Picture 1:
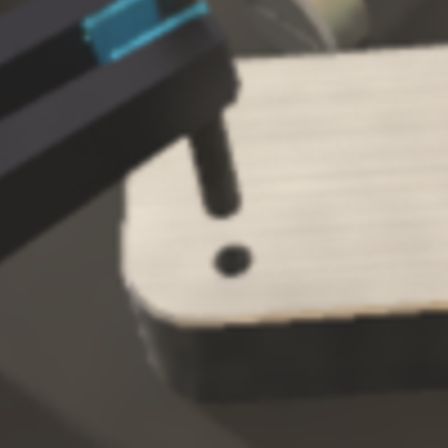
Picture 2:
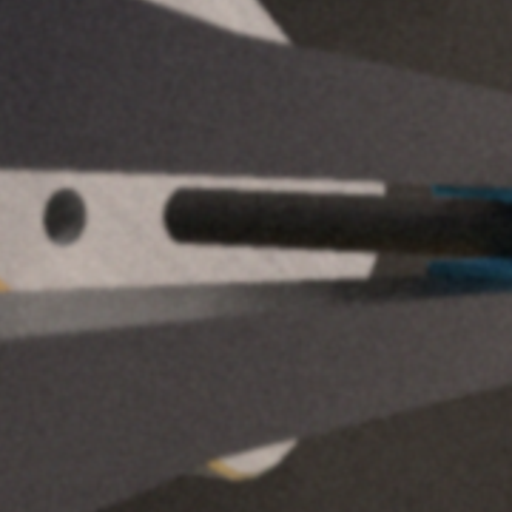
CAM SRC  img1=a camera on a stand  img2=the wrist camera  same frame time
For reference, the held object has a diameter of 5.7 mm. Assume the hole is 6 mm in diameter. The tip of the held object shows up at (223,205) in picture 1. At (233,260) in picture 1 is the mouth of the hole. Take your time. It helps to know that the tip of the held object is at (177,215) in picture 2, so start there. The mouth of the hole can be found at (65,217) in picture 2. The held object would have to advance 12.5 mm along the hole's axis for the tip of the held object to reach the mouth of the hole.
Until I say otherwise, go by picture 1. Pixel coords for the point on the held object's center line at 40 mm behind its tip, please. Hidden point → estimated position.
(185,36)
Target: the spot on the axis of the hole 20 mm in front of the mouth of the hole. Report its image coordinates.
(212,185)
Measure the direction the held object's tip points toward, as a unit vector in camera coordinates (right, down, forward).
[0.03, 0.64, 0.76]
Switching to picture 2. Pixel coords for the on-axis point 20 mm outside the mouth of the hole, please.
(233,229)
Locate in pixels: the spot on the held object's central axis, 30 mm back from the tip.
(450,227)
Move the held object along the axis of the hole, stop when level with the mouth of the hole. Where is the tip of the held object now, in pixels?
(73,207)
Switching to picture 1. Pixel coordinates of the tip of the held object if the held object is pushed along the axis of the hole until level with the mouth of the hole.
(235,252)
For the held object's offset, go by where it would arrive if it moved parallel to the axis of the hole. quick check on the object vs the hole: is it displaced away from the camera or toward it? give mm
away from the camera, 1.3 mm
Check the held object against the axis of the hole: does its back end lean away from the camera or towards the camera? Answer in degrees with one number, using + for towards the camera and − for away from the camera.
-2
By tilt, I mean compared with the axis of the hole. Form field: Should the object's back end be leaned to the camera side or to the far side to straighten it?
The back end should be leaned 2° to the camera side.
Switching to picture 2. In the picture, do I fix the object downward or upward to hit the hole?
Fix it downward in the picture.
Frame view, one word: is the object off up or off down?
up
